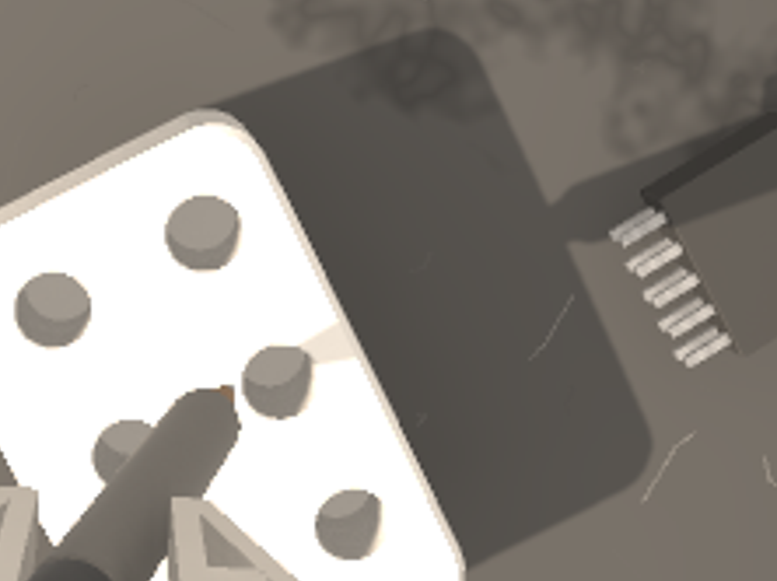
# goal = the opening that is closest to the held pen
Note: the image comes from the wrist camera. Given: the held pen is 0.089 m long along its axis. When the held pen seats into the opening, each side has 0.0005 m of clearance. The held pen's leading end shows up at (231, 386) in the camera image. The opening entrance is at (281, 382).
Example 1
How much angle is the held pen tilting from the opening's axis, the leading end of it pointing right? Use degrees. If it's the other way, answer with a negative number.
12

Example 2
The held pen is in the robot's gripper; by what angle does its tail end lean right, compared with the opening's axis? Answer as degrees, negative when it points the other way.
-12

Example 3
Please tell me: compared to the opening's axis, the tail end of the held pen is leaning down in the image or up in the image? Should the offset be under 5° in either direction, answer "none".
none

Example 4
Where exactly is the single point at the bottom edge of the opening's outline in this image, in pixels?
(280, 419)

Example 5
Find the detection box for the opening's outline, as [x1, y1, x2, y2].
[242, 344, 319, 419]

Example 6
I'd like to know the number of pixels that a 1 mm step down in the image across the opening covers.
7.7

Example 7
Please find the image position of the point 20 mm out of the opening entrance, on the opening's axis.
(294, 418)

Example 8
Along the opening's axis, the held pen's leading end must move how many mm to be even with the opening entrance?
Hard to tell when looking along the axis: probably 0 to 6 mm. A look from the side would help.

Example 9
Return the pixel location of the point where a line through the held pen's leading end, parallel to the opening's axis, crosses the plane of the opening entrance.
(230, 381)

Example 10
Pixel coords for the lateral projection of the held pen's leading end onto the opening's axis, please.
(282, 386)
